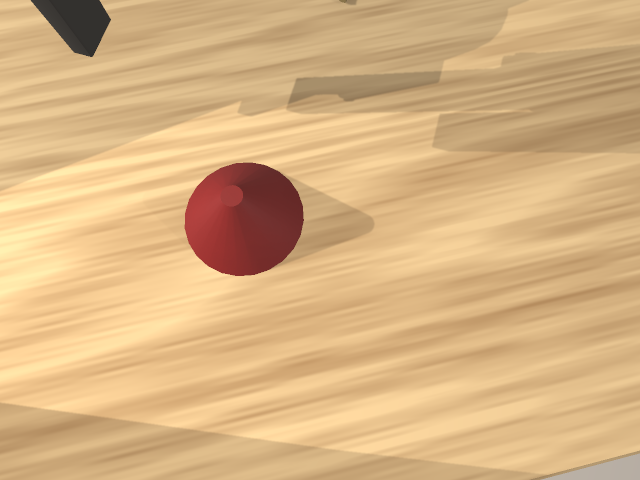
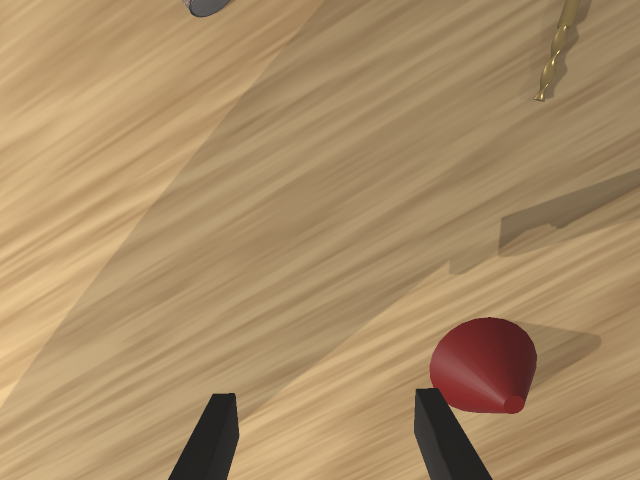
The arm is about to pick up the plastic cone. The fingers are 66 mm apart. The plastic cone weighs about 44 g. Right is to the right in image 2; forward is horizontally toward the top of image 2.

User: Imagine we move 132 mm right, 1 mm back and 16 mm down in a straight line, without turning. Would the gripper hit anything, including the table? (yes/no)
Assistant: no
